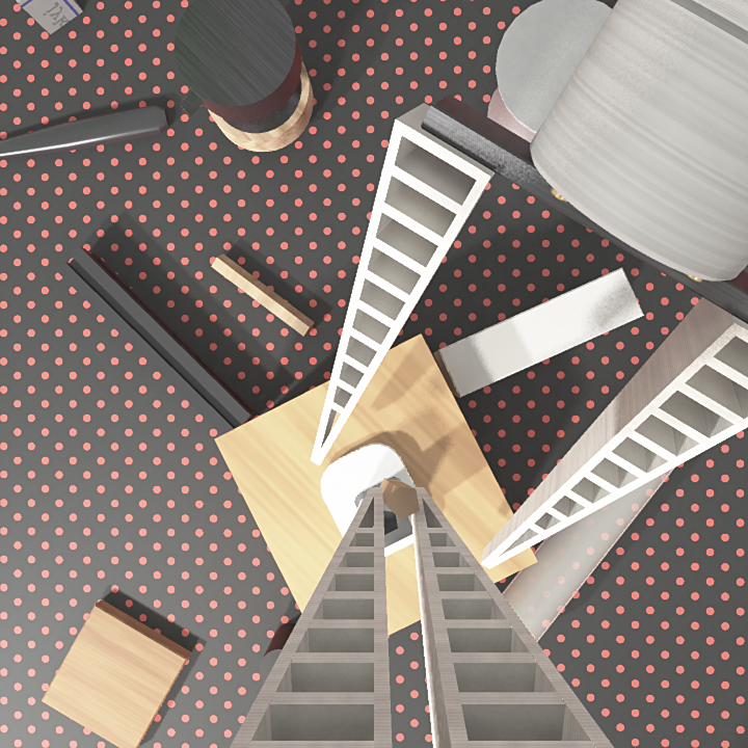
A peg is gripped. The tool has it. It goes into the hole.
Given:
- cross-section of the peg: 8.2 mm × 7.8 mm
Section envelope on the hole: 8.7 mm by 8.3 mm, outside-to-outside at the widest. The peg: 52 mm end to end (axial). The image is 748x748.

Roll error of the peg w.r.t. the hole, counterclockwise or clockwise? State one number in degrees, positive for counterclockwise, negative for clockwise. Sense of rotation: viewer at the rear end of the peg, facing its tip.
0
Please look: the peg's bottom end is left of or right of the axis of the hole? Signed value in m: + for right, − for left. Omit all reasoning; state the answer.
0.0016
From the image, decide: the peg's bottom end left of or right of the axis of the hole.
right
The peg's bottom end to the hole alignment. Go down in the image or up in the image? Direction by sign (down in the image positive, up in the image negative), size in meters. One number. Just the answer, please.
0.0114
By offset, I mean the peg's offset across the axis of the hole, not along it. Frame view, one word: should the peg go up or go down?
down
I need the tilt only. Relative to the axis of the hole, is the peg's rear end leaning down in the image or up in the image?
up
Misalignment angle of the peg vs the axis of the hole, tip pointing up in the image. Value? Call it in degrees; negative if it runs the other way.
-7
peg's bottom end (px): (390, 490)
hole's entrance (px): (385, 522)
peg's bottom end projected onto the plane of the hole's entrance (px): (390, 487)
